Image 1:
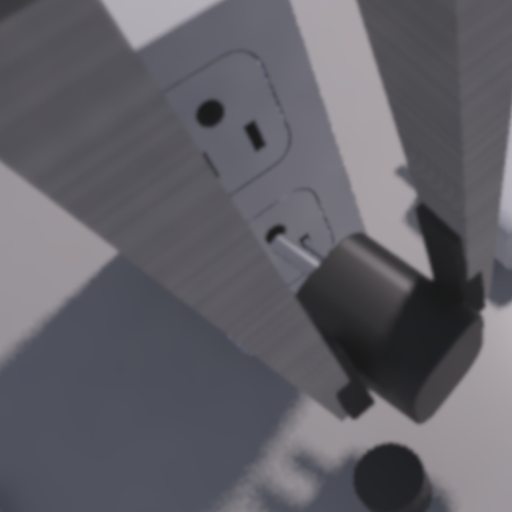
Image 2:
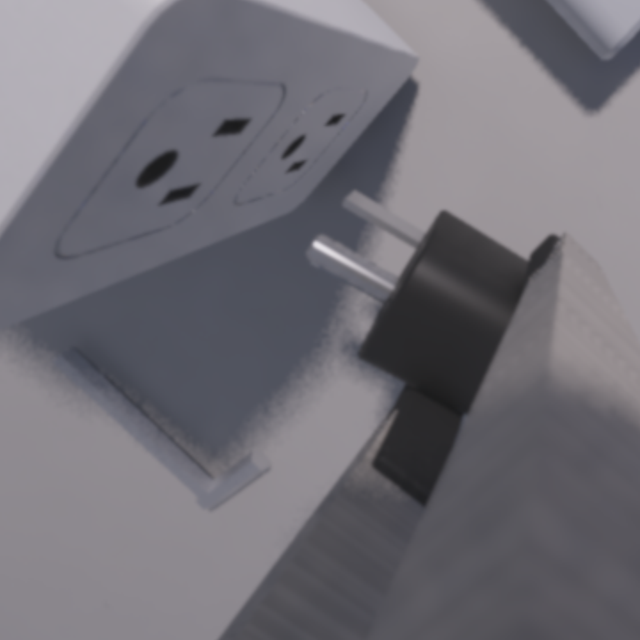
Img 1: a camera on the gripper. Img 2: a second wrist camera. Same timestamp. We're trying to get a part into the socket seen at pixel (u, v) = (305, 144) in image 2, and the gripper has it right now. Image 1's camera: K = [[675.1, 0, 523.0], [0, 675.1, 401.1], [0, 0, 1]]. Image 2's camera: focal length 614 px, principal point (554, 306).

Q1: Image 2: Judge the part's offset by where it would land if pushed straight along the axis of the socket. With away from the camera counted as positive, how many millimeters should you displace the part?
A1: 15.4 mm
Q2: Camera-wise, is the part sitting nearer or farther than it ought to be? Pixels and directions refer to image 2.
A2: nearer
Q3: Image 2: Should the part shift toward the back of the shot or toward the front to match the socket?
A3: Toward the back
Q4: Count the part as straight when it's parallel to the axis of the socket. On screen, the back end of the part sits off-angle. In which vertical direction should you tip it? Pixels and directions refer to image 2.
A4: Down
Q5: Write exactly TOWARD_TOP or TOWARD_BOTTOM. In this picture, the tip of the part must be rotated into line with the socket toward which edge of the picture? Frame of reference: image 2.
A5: TOWARD_TOP
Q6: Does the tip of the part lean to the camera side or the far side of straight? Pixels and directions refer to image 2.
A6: It leans to the camera side, by 2°.
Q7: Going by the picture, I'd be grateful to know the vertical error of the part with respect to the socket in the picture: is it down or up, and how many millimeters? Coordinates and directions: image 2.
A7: Down, 10.2 mm
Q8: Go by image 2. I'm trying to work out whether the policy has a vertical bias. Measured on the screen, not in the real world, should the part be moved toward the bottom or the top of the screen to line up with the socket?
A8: Top
